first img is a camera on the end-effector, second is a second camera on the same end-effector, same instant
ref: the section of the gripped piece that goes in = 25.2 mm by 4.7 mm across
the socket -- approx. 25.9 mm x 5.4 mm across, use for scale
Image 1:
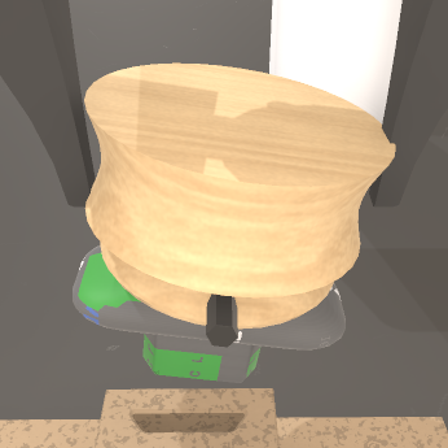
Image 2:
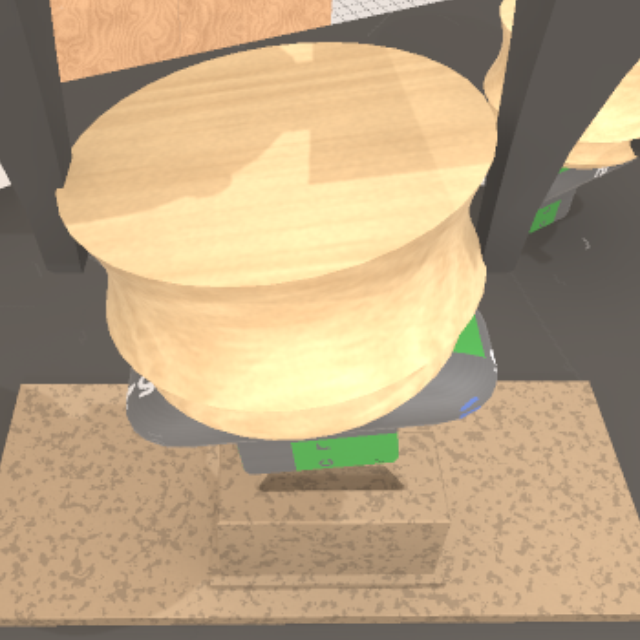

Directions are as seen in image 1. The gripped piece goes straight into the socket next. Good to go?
Not yet. Tilt the gripped piece's rear end 9° left, pivoting on its tip. Shift the gripped piece 3 mm left and 4 mm closer to the camera. Then guide it straight in.
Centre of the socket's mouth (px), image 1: [188, 420]
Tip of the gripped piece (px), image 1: [198, 371]
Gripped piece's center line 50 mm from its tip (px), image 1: [235, 161]
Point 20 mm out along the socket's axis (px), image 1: [184, 357]
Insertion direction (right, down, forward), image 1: [0.00, 0.77, 0.64]
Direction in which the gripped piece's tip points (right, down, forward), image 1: [-0.15, 0.76, 0.63]
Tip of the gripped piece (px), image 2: [320, 457]
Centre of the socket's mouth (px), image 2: [330, 475]
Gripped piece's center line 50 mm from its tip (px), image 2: [279, 206]
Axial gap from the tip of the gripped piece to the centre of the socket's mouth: 11 mm
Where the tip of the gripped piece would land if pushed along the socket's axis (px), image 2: [317, 495]
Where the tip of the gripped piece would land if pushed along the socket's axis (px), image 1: [200, 405]
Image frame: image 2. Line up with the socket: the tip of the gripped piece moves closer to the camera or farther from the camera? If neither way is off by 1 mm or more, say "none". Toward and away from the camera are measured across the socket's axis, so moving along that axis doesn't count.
Farther
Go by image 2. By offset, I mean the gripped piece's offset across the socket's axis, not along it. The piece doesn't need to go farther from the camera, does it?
Yes, it does.
